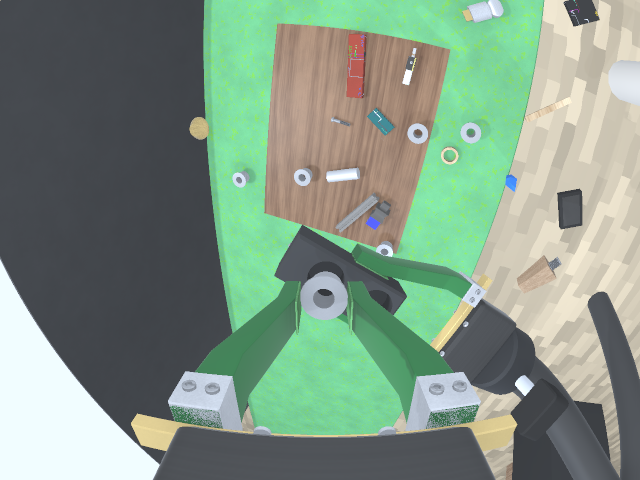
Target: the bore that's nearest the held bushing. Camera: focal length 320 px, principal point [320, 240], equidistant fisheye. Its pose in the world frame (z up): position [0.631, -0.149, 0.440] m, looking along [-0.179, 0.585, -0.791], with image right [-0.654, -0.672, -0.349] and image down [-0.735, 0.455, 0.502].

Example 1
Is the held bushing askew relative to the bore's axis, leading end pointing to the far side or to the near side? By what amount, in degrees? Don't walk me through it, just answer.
0°

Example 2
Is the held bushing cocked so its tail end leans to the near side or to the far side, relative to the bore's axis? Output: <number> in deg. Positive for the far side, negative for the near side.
0

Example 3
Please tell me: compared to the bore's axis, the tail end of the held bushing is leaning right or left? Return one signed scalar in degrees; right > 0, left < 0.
-5

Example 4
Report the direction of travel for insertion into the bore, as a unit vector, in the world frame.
[0.00, 0.45, -0.89]

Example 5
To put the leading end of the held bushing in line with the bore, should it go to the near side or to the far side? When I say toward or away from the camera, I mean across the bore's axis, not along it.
near side

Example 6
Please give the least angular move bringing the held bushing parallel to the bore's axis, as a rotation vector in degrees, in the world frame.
[4, -3, -1]

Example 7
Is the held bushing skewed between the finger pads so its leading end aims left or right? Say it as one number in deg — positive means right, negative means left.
5

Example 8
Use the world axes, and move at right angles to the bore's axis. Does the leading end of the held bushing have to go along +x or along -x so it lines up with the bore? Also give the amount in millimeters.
+x, 0.9 mm

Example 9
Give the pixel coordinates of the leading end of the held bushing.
[326, 286]

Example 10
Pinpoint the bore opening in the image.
[325, 279]

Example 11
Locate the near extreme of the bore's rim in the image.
[325, 261]

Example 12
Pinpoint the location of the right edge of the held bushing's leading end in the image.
[342, 287]

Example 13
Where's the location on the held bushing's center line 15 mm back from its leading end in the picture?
[324, 296]

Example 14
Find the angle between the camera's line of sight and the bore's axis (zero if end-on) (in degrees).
21°

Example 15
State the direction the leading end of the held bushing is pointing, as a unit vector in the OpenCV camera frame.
[0.09, -0.25, 0.97]

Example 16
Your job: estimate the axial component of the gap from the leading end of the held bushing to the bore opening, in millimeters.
11.0 mm

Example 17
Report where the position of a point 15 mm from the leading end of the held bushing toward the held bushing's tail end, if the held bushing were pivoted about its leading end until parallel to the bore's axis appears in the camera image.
[326, 296]

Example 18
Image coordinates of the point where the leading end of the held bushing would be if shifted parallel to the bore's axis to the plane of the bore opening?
[325, 280]

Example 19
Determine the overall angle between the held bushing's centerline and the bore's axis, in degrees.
5°
